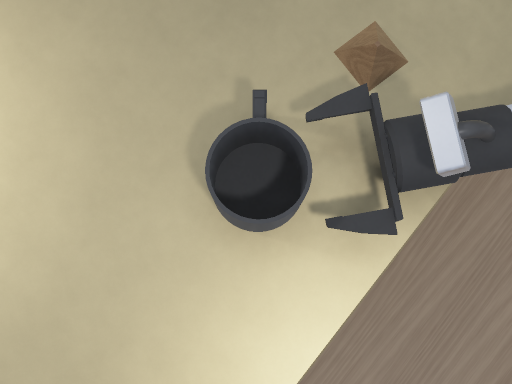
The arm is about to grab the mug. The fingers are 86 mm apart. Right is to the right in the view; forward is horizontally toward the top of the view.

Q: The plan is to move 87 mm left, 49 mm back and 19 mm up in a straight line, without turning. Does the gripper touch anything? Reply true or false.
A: true
